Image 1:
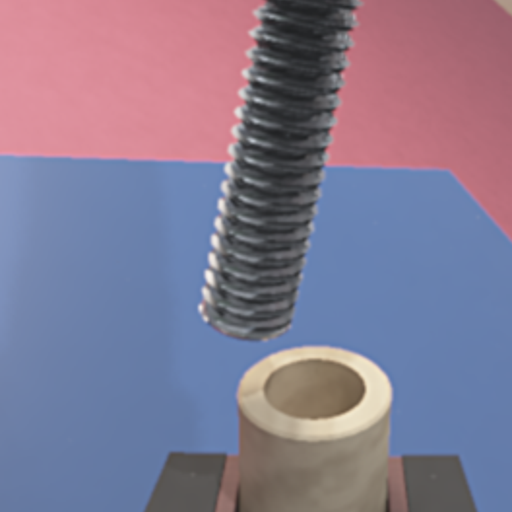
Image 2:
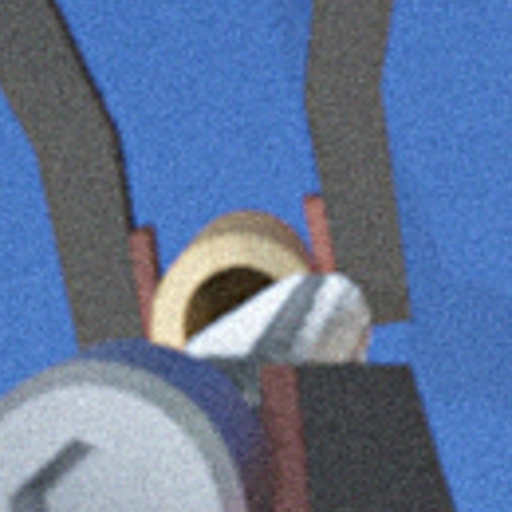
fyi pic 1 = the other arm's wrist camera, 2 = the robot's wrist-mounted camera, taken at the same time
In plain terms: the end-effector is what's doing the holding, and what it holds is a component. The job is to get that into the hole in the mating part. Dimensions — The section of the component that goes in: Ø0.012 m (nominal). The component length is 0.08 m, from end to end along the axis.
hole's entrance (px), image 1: (315, 387)
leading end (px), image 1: (246, 316)
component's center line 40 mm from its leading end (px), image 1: (309, 3)
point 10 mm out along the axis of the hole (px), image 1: (316, 317)
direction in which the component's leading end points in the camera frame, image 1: [-0.22, 0.94, 0.28]
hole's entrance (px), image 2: (238, 325)
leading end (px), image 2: (318, 329)
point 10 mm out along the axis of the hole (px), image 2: (236, 337)
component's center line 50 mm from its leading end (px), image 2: (209, 426)
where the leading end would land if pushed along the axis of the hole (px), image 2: (316, 318)
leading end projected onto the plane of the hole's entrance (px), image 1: (247, 382)
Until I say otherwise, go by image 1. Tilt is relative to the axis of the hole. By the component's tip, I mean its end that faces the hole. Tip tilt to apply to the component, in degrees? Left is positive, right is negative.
-11°
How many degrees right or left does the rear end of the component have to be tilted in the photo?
11° left.
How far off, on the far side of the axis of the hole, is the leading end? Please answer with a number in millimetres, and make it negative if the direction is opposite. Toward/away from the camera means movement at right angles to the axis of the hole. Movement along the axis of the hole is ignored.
1
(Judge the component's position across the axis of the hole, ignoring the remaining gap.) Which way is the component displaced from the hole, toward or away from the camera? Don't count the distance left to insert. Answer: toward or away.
away
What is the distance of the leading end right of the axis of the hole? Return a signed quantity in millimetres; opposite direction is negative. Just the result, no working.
-9
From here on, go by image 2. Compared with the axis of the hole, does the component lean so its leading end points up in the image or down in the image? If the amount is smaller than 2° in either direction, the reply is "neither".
neither
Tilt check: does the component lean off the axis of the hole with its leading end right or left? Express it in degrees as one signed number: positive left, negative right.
-11
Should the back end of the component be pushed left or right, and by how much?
Right, 11°
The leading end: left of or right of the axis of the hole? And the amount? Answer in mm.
right, 9 mm
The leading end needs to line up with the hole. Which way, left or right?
left
